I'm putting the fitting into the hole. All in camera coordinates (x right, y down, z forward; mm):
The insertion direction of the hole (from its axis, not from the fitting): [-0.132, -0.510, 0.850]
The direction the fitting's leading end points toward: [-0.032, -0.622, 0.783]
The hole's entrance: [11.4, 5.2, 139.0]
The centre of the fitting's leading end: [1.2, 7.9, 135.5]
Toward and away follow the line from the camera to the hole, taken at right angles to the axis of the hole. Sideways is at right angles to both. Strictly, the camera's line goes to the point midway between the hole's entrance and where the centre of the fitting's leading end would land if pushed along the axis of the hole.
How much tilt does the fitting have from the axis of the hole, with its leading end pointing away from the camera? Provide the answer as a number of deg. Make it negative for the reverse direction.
-6
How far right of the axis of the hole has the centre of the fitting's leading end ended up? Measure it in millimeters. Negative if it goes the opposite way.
-10.4
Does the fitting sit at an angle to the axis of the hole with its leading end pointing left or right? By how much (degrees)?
Right, 8°
